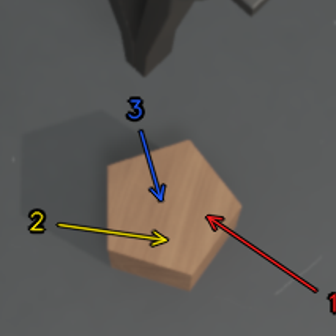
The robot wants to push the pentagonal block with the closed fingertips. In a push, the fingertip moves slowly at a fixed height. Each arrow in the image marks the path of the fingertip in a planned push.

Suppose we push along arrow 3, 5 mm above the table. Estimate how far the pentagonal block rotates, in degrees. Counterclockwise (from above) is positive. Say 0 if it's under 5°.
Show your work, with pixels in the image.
The push goes from (140, 131) to (160, 199).
In the image, it goes mostly down.
The center of mass is at (167, 217). Projected to the push's height, it's at (167, 225).
The push's line passes through the center of mass.
Pushing down, through the center of mass, slides it with almost no turn.
Answer: 0
